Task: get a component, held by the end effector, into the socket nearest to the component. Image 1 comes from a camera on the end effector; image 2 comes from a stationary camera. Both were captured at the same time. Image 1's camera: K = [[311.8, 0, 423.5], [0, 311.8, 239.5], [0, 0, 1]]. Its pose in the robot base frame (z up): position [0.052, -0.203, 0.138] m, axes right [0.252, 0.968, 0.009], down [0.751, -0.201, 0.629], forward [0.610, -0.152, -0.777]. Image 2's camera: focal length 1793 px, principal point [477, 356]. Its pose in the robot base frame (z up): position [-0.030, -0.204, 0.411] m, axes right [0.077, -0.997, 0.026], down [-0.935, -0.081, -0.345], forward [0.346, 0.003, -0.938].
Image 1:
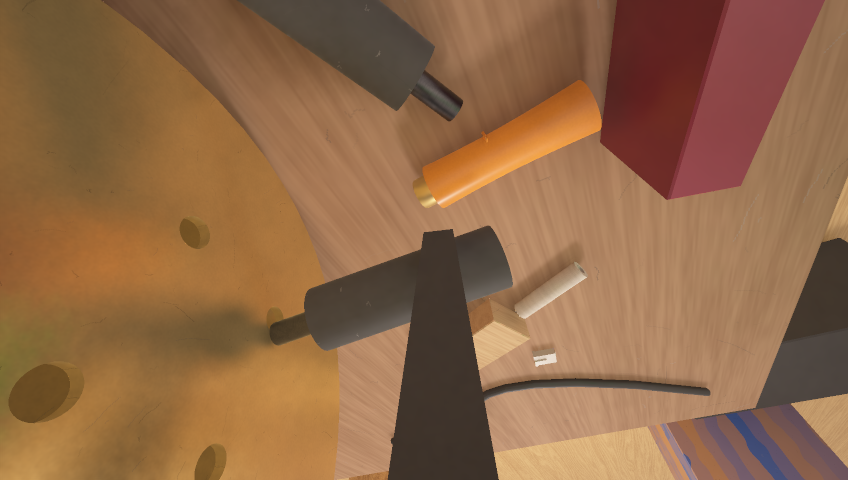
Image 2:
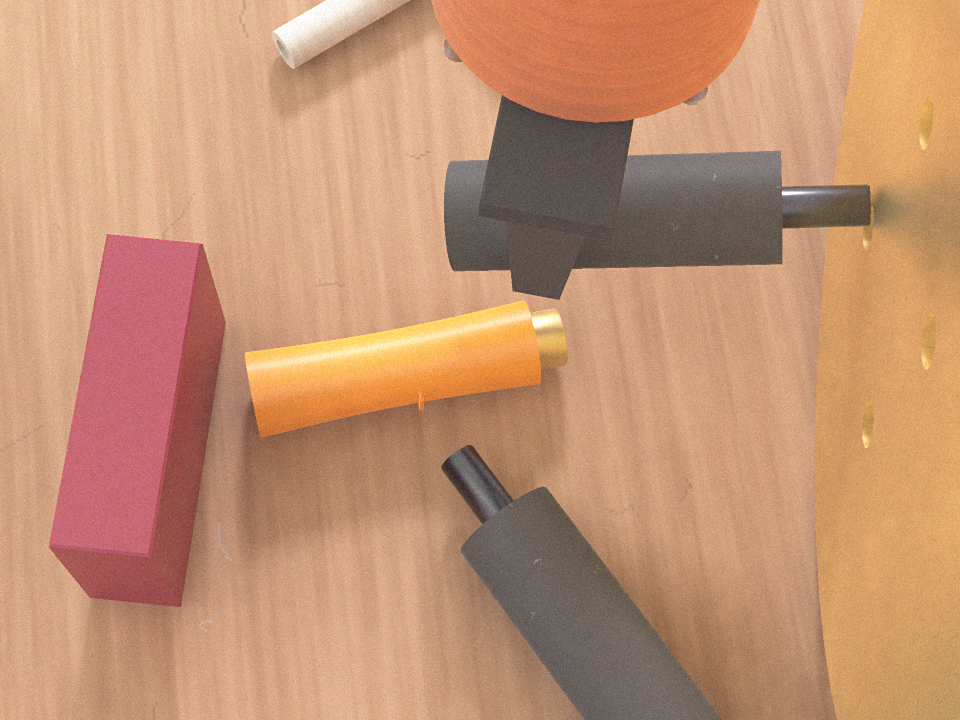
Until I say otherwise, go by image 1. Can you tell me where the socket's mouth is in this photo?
[275, 319]

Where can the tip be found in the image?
[276, 334]

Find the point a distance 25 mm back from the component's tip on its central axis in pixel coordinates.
[337, 312]

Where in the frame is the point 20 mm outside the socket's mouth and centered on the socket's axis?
[322, 311]

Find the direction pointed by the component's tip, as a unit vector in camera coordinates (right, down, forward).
[-0.94, 0.34, 0.03]

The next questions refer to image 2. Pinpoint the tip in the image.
[869, 205]

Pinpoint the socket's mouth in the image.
[868, 226]

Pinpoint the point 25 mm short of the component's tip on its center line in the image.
[750, 208]

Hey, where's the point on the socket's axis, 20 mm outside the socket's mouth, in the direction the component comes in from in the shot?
[775, 219]

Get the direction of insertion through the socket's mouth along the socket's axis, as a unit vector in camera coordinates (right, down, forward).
[1.00, 0.08, 0.00]

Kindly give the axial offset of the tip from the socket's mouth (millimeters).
0.9

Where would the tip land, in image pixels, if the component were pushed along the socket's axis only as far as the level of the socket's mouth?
[873, 205]

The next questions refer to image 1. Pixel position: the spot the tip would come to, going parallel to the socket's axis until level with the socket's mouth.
[274, 334]

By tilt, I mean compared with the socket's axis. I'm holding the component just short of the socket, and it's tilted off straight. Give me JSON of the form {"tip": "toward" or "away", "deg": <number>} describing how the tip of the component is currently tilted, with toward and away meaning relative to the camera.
{"tip": "toward", "deg": 5}

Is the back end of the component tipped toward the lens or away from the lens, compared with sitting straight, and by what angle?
Away from the lens, 5°

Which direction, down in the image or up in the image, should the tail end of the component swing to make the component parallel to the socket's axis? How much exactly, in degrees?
9 degrees down

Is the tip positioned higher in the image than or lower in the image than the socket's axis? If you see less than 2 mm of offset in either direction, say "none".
Lower

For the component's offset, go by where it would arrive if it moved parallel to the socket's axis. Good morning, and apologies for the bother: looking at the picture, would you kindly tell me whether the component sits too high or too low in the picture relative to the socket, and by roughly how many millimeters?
Too low, by 5.5 mm
